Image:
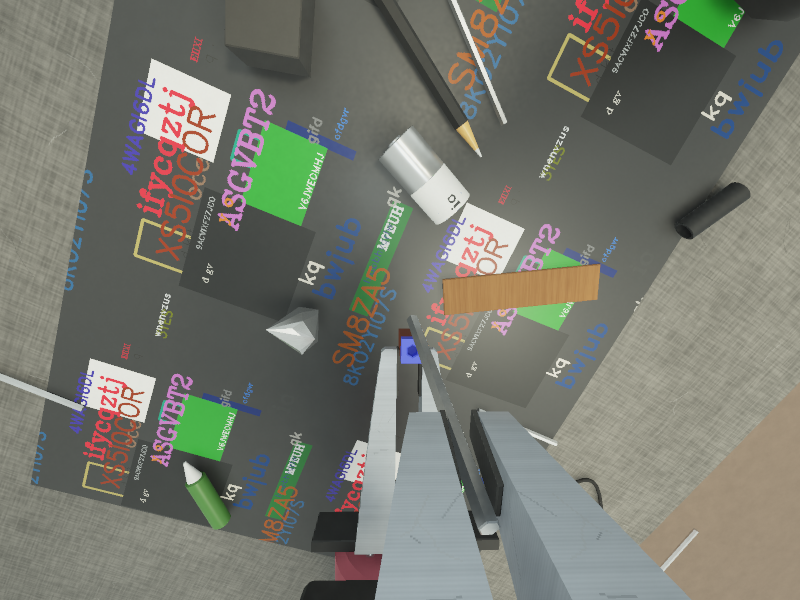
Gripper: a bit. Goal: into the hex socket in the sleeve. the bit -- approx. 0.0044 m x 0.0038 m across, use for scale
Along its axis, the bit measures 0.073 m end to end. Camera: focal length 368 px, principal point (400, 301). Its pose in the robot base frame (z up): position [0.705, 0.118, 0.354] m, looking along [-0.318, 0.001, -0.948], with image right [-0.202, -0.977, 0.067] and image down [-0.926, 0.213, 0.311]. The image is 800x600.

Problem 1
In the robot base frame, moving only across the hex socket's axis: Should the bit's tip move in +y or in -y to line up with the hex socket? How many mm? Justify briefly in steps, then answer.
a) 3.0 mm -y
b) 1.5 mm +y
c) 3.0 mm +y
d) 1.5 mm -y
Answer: Move right ≈ 1.9 mm, along [-0.21, -0.98, 0.03]
Move down in the image ≈ 16.2 mm, along [-0.94, 0.21, 0.25]
y: 1.9 × -0.98 + 16.2 × 0.21 = 1.5 mm
Answer: b

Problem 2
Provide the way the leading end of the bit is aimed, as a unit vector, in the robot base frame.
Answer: [0.18, 0.06, -0.98]

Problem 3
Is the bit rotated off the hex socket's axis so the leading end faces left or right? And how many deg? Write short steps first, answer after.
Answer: Leading end at (412, 319)
50 mm back along its center line: (452, 428)
If it were straight, that would be at (429, 345)
The difference has a component of 26.8 px right
At about 4.45 px/mm, that's 26.8 / 4.45 = 6.0 mm
Its rear end leans asin(6.0 / 50) = 7° that way, so its leading end points left
Answer: Left, 7°

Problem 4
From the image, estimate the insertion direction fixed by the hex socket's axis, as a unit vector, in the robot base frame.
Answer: [-0.25, 0.03, -0.97]

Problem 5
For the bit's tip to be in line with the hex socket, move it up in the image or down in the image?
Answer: Down

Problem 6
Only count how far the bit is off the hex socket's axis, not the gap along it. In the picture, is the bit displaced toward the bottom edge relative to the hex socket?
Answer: No

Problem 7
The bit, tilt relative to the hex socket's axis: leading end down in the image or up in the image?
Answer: Up

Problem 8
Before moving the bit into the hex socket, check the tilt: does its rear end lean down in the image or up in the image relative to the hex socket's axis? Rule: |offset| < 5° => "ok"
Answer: Down

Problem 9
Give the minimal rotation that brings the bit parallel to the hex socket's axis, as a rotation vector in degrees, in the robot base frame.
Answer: [-2, 25, 1]

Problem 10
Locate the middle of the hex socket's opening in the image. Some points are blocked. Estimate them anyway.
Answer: (412, 351)

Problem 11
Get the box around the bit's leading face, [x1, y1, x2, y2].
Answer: [406, 314, 418, 324]

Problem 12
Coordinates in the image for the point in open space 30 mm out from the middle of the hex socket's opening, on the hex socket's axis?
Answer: (419, 368)

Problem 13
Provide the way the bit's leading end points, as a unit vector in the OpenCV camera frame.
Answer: [-0.16, -0.46, 0.87]

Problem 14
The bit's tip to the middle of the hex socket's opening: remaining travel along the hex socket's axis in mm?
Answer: Can't tell exactly when looking along the axis: about 19 to 36 mm. A look from the side would help.

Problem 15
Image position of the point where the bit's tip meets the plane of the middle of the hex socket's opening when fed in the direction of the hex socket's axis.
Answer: (408, 312)
